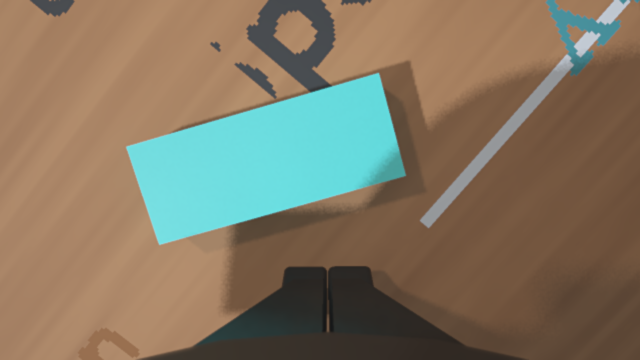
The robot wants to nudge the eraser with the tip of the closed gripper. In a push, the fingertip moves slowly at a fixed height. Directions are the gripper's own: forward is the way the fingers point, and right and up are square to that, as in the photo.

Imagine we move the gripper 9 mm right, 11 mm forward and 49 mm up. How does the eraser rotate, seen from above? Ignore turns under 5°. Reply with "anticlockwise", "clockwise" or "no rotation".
anticlockwise

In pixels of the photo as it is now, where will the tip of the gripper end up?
(366, 66)

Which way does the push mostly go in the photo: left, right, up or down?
up

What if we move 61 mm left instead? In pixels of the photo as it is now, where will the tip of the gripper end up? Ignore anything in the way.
(59, 297)

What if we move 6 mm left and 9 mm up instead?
(301, 261)

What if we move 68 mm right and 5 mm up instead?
(637, 274)

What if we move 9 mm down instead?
(327, 327)

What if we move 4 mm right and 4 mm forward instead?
(342, 285)

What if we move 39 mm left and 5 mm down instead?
(159, 316)
